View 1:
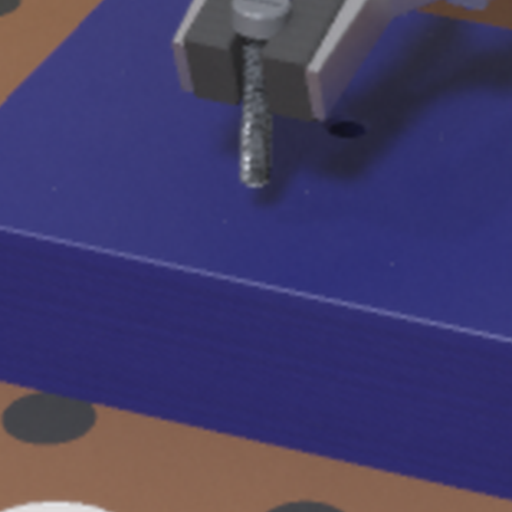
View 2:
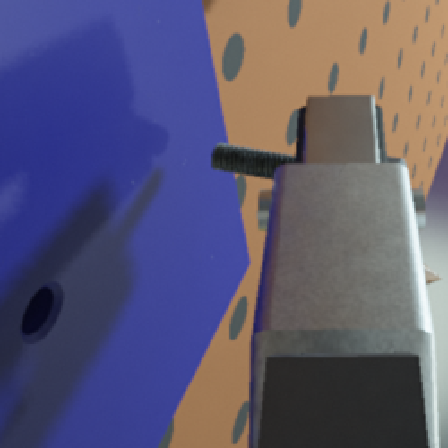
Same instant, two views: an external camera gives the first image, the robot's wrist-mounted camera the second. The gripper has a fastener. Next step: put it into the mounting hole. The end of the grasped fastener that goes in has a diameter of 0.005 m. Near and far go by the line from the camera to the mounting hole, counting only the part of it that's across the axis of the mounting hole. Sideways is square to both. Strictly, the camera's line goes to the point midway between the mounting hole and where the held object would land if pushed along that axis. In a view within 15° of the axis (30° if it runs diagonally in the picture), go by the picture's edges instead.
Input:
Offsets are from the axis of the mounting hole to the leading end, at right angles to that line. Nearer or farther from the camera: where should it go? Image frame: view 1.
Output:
farther
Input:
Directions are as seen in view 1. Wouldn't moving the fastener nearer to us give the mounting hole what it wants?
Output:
No
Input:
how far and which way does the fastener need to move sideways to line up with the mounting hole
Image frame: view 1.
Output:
15.3 mm right
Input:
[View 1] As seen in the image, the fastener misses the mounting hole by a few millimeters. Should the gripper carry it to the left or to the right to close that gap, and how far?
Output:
To the right, 15.3 mm
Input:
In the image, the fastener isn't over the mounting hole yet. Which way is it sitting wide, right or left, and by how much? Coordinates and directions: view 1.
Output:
Left, 15.3 mm
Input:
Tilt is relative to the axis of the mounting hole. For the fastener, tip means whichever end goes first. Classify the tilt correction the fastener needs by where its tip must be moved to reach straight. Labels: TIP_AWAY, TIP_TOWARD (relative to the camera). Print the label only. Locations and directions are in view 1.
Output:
TIP_TOWARD
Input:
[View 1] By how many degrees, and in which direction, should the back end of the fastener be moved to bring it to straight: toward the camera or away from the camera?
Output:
2°, away from the camera
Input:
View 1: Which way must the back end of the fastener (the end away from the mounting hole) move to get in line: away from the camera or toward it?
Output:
Away from the camera
